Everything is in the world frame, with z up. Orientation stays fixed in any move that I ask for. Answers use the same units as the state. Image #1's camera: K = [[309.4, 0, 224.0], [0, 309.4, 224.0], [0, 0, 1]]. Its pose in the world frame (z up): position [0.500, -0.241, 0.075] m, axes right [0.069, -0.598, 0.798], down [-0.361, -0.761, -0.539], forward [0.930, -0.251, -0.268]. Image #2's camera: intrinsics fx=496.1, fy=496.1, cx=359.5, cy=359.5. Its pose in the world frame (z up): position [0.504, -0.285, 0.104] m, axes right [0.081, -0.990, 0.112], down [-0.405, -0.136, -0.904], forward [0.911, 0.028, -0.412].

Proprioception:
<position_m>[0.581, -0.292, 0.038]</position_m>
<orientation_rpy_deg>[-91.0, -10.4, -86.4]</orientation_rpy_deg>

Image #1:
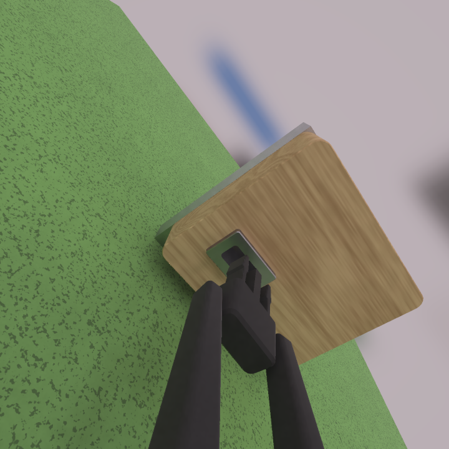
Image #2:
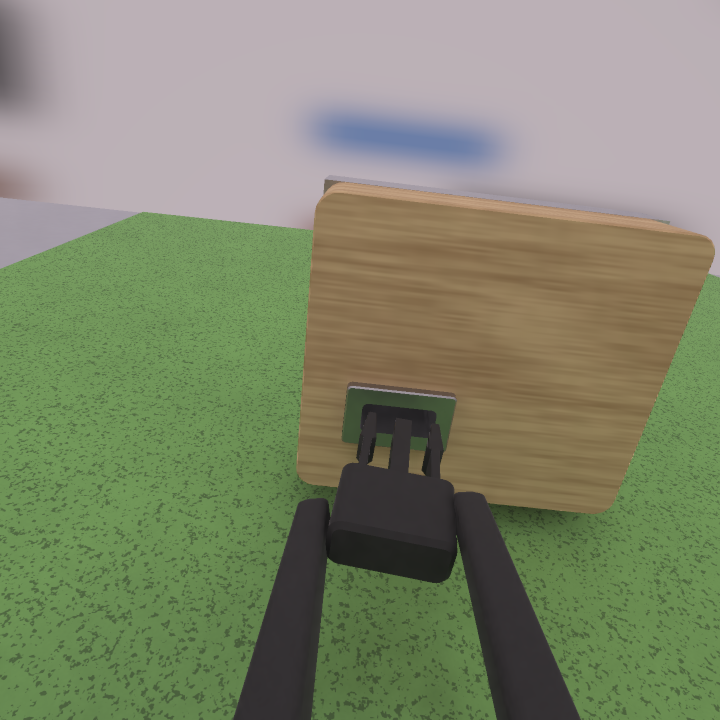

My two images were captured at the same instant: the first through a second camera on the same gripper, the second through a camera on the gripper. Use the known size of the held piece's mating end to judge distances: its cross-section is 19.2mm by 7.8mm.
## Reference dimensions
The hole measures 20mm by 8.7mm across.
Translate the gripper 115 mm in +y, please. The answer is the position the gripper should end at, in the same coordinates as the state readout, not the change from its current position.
[0.581, -0.177, 0.038]
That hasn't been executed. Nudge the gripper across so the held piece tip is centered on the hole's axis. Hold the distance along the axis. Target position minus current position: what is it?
[0.000, 0.000, -0.004]
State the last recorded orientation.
[-91.0, -10.4, -86.4]
